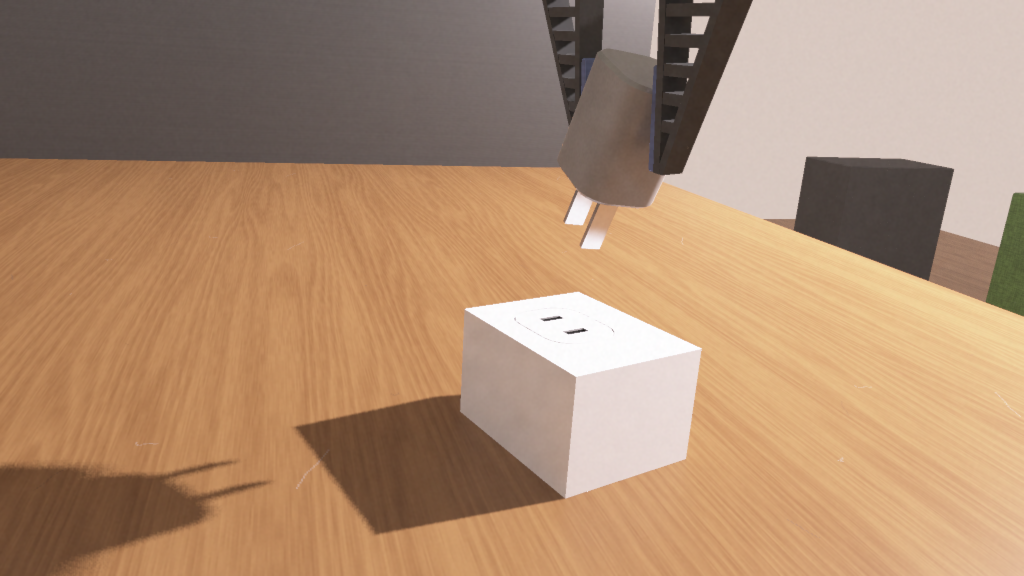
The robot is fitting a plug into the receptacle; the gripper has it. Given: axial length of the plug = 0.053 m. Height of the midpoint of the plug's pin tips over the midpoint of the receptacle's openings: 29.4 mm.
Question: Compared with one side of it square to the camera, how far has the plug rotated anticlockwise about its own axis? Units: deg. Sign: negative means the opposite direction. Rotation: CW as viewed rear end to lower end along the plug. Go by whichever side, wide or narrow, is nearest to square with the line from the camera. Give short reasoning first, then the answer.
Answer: Across its lower end, its midline runs from (571, 235) to (589, 236)
Square to the camera, that would run from (570, 231) to (590, 239)
So it's rolled about 36° anticlockwise
Answer: 36

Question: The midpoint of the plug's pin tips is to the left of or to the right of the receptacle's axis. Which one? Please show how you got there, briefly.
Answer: Lower end at (580, 235), receptacle at (563, 324)
Gap along the axis ≈ 29.4 mm
Pushed straight in, it lands at (572, 326)
Its miss has a component of 9.3 px to the right
Scale that way ≈ 3.19 px/mm
Offset = 9.3 / 3.19 = 2.9 mm
Answer: Right

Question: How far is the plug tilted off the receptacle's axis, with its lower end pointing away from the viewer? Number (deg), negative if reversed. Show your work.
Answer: If it were straight, the plug would be seen about 77° from end-on
It's seen about 62° from end-on
Its rear end leans 77 - 62 = 15° toward the viewer, so its lower end points away from the viewer
Answer: 15

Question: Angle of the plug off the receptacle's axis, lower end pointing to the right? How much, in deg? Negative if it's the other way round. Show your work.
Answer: Lower end at (580, 235)
50 mm back along its center line: (646, 81)
If it were straight, that would be at (595, 63)
The difference has a component of 50.3 px to the right
At about 3.67 px/mm, that's 50.3 / 3.67 = 13.7 mm
Its rear end leans asin(13.7 / 50) = 16° that way, so its lower end points to the left
Answer: -16

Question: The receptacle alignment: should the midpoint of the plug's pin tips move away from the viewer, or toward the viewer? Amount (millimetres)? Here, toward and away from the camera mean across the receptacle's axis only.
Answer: Away, 1.4 mm

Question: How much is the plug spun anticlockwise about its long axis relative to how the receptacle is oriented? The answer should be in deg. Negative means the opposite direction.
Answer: -10

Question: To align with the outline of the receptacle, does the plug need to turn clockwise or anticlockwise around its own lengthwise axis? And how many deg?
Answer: Anticlockwise, 10°
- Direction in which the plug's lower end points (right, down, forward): [-0.30, 0.78, 0.55]
